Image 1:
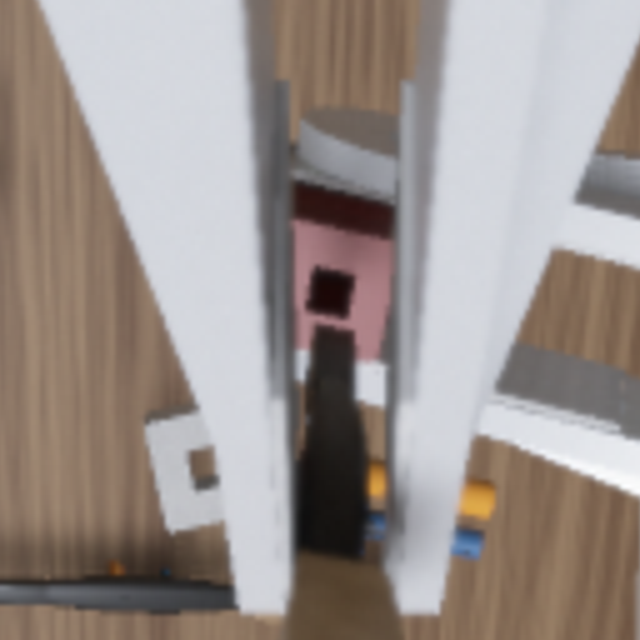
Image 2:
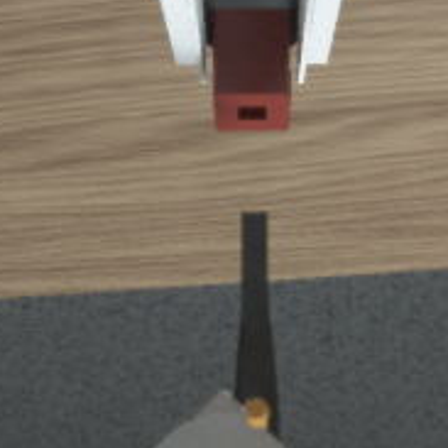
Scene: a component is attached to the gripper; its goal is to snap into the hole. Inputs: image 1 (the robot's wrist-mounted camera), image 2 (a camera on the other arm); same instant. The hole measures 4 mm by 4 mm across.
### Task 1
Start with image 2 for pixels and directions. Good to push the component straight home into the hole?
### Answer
Yes. It's lined up and straight, so guide it straight in.
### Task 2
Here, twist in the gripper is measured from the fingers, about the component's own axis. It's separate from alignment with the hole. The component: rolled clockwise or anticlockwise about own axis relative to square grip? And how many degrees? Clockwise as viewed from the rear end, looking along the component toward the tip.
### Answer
Hard to tell from this view: probably between 17° clockwise and 13° anticlockwise. A closer look or another angle would help.
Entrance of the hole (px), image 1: (330, 293)
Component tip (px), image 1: (330, 347)
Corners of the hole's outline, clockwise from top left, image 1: (312, 264), (357, 274), (348, 321), (303, 311)
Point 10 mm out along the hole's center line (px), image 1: (330, 326)
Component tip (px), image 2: (254, 216)
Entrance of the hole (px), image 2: (252, 113)
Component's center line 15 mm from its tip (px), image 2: (255, 324)
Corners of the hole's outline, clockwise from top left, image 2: (237, 106), (266, 106), (266, 120), (237, 120)
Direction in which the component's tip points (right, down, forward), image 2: [-0.01, -0.95, 0.31]
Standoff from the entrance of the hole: 15.4 mm
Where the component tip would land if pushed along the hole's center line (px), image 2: (253, 113)
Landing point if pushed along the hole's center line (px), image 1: (330, 294)
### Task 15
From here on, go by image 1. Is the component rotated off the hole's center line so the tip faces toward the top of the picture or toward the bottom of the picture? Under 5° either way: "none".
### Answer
none
